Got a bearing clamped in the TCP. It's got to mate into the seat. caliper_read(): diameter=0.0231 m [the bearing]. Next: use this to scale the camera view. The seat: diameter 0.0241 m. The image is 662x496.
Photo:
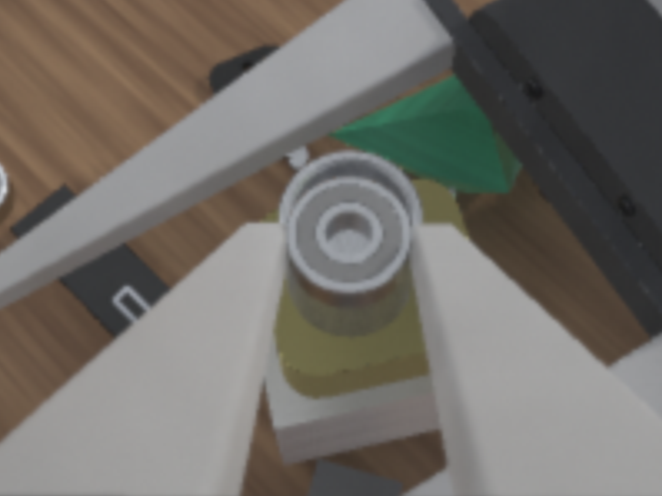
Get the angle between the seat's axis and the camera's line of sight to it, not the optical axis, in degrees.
25.2 deg

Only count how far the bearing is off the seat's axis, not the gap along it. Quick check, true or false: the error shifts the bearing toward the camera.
True

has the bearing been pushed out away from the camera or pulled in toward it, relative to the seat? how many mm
pulled in toward the camera, 13 mm

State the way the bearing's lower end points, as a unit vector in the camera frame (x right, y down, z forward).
[-0.02, 0.44, 0.90]

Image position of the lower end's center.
x=348, y=251

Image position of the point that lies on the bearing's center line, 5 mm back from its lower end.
x=349, y=240

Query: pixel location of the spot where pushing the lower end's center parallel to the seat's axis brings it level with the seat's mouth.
x=348, y=272

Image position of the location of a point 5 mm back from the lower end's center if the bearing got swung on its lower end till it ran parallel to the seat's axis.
x=349, y=240

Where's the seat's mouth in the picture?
x=350, y=213

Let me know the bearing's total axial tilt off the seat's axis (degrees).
0.0 deg
